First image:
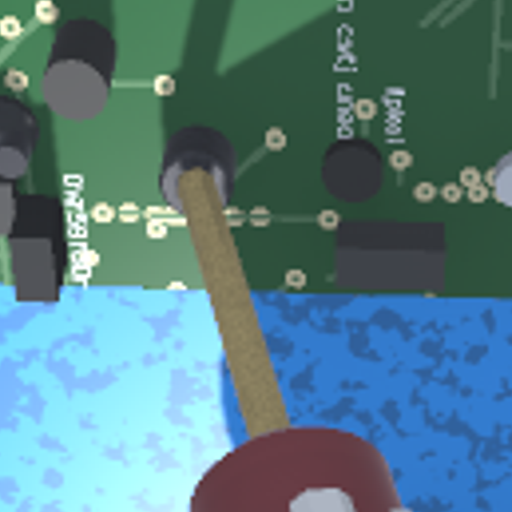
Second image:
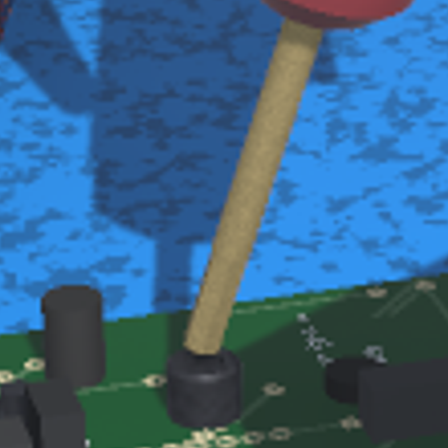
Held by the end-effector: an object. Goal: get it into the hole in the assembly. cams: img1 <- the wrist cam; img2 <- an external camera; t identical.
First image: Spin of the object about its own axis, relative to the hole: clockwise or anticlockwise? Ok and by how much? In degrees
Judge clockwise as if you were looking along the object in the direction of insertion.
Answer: Clockwise, 12°

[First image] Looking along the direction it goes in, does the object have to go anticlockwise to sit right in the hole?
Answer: Yes

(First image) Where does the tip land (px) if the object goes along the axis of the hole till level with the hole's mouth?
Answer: (195, 176)

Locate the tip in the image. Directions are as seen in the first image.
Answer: (194, 181)

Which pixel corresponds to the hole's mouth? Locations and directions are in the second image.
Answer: (203, 359)

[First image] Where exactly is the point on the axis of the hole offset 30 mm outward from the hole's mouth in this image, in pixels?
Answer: (166, 384)

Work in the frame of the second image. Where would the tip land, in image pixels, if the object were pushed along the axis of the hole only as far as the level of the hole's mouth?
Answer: (200, 354)

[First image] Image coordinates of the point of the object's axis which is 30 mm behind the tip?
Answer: (267, 424)

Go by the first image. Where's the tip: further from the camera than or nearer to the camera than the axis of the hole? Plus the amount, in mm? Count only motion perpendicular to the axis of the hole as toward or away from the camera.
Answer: Nearer, 1.0 mm

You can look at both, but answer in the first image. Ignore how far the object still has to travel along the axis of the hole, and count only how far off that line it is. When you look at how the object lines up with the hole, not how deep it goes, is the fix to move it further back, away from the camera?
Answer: Yes

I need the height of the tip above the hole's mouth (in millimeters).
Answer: 0.8 mm

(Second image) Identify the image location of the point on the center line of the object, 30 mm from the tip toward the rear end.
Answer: (294, 54)

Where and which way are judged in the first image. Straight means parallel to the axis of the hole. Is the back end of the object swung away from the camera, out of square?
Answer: Yes

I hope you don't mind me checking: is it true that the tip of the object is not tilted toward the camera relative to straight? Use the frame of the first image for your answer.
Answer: No

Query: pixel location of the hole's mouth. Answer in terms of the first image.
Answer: (195, 187)

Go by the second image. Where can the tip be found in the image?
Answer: (200, 346)
